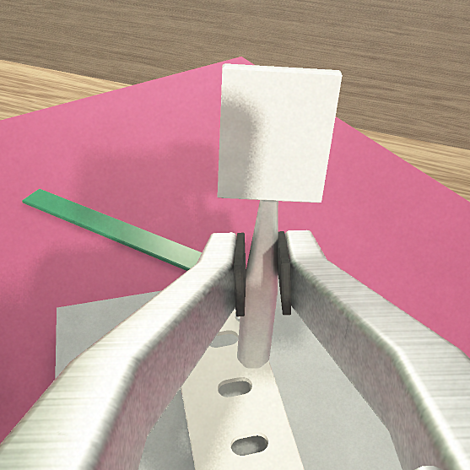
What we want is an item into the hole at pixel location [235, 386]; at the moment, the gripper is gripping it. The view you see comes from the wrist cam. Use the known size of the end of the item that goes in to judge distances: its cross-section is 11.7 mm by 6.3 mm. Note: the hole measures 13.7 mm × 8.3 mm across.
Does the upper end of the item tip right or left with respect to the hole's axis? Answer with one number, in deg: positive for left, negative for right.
-4

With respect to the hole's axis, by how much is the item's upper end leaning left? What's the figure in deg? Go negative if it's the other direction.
-4

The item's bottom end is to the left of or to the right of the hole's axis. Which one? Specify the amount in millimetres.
6.7 mm right

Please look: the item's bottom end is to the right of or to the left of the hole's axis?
Right

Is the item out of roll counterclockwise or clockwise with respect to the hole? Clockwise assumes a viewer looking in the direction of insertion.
Clockwise

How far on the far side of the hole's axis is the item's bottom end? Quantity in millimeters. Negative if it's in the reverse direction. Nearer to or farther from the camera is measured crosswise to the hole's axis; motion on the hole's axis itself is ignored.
-6.3

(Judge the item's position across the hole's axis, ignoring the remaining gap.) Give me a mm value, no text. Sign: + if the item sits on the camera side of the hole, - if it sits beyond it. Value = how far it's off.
6.3

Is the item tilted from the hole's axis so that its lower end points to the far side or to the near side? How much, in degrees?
1° to the near side

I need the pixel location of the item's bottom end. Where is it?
(252, 364)

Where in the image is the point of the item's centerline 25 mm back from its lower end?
(257, 315)

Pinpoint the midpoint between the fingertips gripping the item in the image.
(261, 253)

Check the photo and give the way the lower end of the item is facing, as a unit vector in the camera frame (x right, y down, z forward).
[-0.06, 0.80, 0.60]

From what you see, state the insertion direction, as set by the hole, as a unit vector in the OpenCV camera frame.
[0.00, 0.78, 0.62]

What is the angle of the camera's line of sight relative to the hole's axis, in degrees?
37

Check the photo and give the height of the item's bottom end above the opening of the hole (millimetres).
21.4

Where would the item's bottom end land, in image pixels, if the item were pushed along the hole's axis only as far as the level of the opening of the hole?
(252, 400)

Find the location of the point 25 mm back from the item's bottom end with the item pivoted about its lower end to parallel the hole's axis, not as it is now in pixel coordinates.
(252, 316)

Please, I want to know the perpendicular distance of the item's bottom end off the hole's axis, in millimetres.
9.2

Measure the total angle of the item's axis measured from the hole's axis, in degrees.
4
